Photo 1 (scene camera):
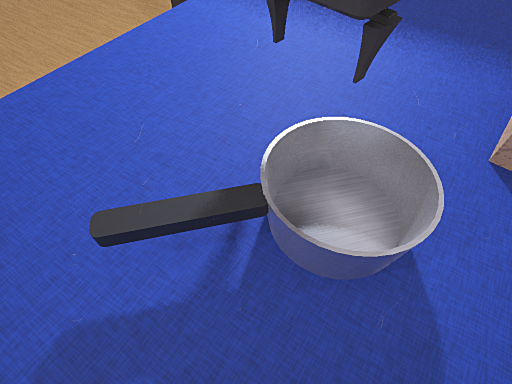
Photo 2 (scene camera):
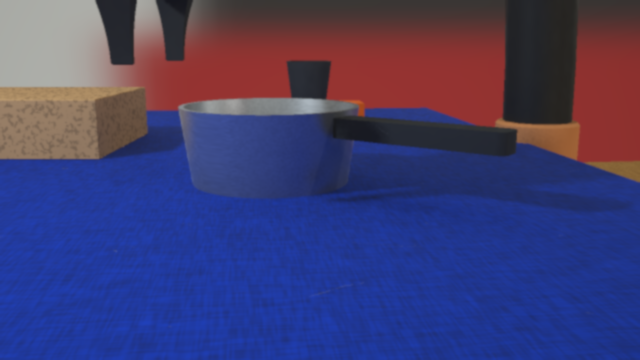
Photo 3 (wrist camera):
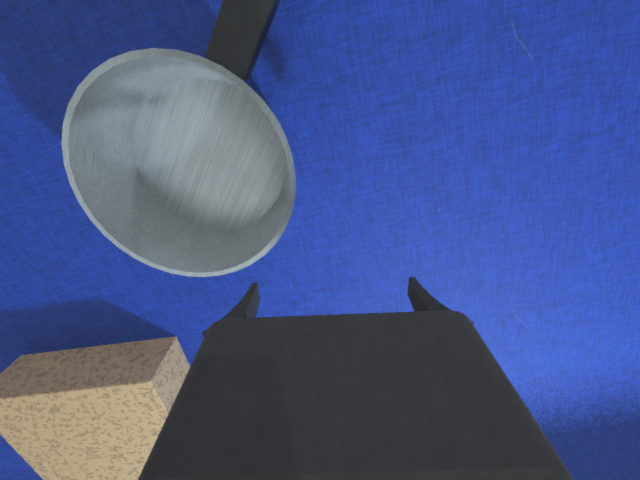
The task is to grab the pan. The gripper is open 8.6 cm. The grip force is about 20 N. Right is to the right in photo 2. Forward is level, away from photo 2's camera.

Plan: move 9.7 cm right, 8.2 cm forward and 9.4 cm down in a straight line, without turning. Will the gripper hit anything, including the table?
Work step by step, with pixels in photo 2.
Path of the gripper's tip: [151, 62] to [309, 181]
Height above the table: 9.2 cm to -0.1 cm
After 10.9 cm, a finger hits the pan at [249, 115].
Answer: Yes.
